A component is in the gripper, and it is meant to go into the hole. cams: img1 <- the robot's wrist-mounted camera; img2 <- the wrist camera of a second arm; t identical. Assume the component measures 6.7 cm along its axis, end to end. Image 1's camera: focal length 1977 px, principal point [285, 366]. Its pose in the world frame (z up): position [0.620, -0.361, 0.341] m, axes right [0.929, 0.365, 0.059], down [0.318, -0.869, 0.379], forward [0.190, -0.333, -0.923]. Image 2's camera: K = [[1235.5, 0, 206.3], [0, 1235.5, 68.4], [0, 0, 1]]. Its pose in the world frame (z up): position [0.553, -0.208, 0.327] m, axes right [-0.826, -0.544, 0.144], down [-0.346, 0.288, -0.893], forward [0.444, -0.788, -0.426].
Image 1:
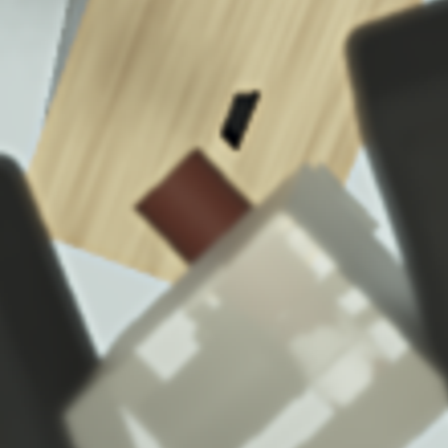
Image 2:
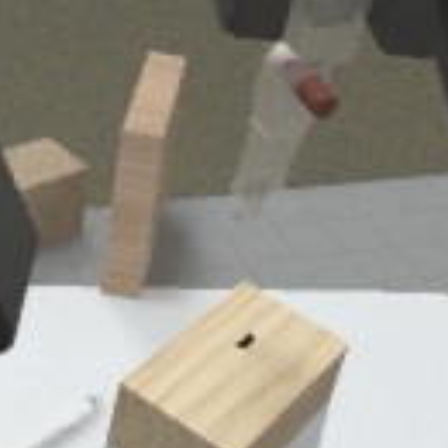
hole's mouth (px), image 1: [238, 118]
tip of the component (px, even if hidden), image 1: [312, 220]
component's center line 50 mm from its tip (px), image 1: [276, 342]
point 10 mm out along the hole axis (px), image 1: [234, 145]
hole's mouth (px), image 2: [246, 341]
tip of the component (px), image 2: [247, 219]
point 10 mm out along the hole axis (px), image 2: [257, 305]
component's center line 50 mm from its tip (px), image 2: [311, 23]
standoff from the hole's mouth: 29 mm
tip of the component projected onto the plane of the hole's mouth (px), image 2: [216, 328]
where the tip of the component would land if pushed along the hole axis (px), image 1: [312, 130]

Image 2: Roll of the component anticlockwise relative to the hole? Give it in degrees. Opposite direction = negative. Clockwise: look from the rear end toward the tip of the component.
-25

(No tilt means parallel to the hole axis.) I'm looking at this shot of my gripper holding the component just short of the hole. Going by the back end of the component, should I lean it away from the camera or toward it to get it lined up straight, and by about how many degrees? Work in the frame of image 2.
Away from the camera, 9°

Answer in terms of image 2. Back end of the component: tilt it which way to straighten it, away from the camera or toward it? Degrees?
Away from the camera, 9°

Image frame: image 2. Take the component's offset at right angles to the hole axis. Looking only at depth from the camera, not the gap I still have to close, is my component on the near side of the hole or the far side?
It's on the far side.

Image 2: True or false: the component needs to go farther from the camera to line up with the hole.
False

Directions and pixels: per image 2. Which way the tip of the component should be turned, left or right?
It should be turned to the right.

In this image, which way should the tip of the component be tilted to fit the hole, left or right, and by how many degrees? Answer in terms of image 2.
Right, 2 degrees
